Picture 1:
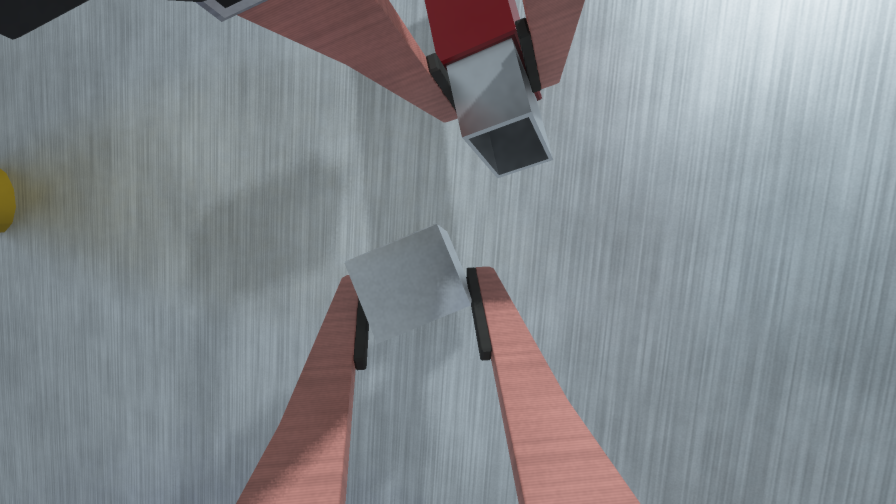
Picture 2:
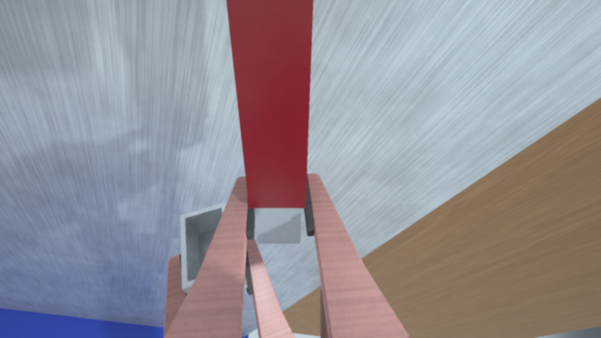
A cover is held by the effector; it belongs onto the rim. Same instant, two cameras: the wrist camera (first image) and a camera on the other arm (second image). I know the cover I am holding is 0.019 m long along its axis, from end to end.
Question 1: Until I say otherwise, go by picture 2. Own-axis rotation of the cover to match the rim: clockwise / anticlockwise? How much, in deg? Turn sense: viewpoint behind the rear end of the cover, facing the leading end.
14.6 degrees anticlockwise
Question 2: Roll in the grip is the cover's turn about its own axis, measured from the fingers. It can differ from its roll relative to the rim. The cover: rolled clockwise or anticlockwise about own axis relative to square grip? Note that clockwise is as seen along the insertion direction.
anticlockwise
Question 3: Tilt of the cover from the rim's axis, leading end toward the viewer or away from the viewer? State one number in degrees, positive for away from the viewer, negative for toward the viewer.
-13.8
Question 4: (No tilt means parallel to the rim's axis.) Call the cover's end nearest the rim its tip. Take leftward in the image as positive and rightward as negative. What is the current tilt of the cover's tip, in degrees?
10.4°
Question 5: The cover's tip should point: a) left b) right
b
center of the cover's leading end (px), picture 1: (402, 244)
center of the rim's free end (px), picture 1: (512, 149)
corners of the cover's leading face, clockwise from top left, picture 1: (343, 261), (436, 222), (446, 230), (378, 259)
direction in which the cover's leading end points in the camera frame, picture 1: [-0.39, -0.92, 0.04]
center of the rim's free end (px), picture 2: (280, 215)
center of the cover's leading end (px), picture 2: (205, 241)
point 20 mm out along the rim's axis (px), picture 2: (281, 248)
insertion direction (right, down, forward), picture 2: [0.02, -0.82, -0.57]
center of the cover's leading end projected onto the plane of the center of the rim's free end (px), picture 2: (199, 216)
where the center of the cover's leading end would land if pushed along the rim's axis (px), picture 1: (393, 189)
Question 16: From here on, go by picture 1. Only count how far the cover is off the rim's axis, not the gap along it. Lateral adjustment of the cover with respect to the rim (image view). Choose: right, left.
Right
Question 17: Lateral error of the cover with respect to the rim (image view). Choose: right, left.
Left
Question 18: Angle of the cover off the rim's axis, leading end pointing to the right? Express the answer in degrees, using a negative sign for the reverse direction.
-11.1
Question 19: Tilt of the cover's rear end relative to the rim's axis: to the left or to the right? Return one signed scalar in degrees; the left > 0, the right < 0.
-11.1
